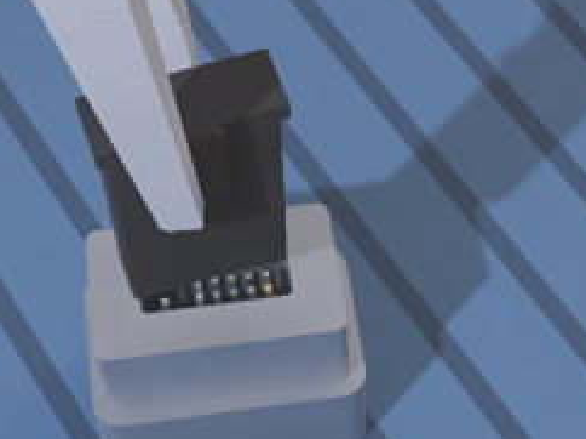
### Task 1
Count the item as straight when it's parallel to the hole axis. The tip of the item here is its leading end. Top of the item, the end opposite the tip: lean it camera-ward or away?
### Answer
Away
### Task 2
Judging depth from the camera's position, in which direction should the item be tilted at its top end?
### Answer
Away from the camera's position
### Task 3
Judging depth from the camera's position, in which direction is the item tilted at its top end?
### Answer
Toward the camera's position
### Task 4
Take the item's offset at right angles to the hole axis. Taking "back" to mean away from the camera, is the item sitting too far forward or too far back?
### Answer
too far forward
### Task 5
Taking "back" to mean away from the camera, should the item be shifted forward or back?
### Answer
back
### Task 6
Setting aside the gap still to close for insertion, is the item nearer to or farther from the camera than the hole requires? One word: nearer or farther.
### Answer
nearer
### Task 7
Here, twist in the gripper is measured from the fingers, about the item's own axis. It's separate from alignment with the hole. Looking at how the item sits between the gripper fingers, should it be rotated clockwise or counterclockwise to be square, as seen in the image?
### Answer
Clockwise
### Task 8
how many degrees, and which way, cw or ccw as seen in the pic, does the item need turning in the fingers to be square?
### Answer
20° cw
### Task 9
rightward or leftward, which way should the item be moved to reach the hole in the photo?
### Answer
rightward
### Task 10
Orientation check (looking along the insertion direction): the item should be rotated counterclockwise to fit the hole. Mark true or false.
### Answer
False
